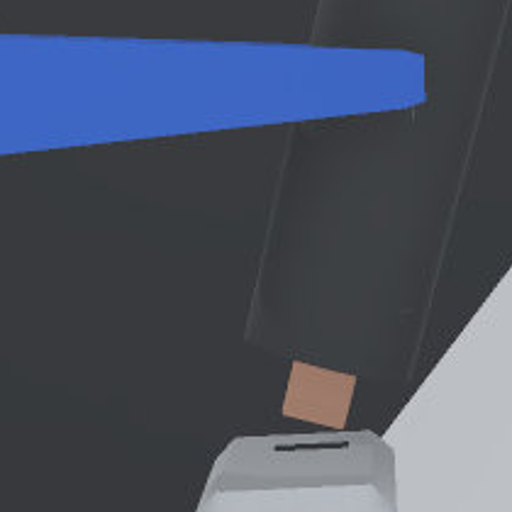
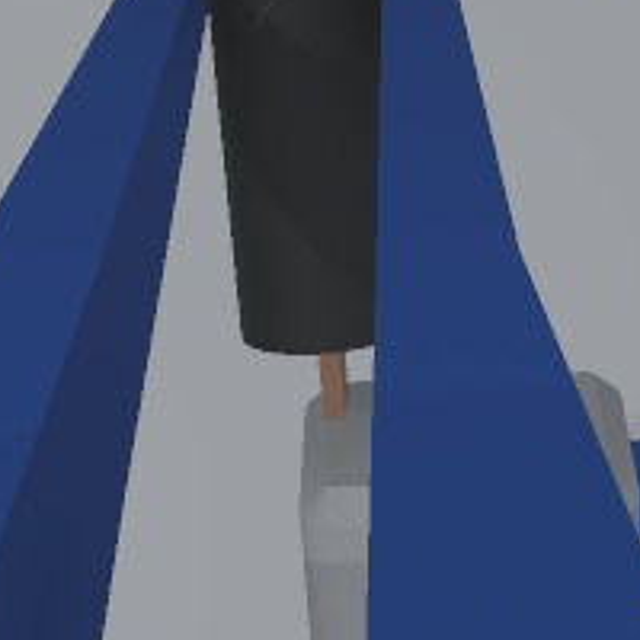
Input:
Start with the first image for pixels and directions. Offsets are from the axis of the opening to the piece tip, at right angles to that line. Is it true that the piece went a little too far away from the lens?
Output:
Yes
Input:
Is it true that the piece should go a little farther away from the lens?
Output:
No
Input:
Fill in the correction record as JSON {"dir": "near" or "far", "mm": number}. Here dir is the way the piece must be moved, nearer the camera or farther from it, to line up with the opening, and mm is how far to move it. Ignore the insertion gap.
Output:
{"dir": "near", "mm": 4.1}
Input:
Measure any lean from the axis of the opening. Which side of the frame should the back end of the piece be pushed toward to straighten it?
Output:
Left
